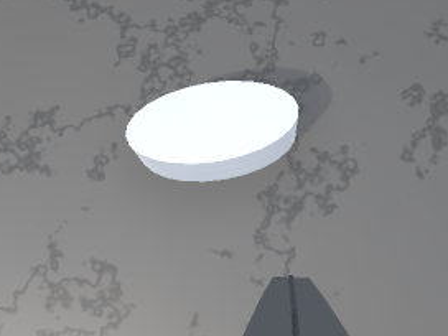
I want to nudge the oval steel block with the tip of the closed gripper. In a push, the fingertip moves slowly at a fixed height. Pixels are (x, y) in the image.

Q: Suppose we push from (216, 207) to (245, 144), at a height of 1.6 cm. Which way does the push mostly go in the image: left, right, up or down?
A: up

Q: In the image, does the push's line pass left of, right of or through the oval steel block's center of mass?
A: Right of it

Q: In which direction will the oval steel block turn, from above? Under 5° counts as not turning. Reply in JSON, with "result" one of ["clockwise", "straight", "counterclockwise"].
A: {"result": "counterclockwise"}
